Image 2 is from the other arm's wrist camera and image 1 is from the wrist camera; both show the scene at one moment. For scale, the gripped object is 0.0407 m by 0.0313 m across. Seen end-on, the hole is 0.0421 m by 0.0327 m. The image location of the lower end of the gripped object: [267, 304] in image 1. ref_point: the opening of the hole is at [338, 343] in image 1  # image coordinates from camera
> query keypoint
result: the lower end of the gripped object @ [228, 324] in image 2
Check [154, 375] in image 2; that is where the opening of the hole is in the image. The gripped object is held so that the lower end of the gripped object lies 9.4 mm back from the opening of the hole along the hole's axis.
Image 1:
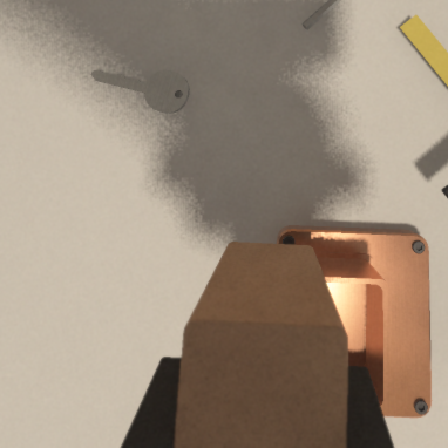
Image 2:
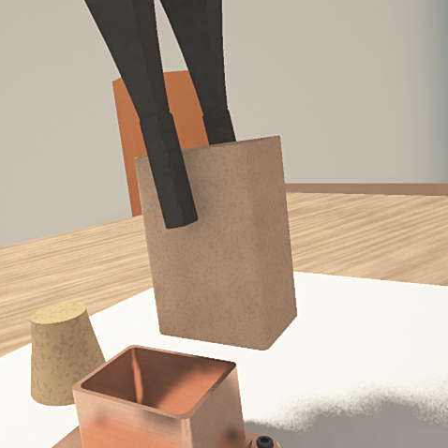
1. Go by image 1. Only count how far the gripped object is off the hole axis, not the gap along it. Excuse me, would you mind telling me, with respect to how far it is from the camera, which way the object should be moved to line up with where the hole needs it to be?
Farther from the camera
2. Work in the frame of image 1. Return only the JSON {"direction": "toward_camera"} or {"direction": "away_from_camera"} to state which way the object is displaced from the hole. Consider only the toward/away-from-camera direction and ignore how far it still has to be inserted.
{"direction": "toward_camera"}
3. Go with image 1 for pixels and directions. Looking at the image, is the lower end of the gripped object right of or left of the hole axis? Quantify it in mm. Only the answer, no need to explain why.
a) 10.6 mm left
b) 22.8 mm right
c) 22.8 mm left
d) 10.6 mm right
c
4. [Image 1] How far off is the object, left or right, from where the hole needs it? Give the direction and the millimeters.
22.8 mm left
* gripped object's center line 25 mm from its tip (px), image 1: [265, 339]
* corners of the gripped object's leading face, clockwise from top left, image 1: [226, 241], [314, 245], [310, 370], [218, 365]
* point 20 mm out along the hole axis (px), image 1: [349, 375]
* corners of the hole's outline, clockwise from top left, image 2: [76, 386], [132, 346], [231, 364], [184, 416]
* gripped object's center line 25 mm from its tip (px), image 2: [219, 257]
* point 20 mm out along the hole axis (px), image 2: [145, 320]
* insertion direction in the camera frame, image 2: [0.15, 0.98, 0.16]
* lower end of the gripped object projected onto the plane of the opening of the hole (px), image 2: [231, 349]
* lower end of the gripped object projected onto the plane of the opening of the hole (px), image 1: [268, 294]
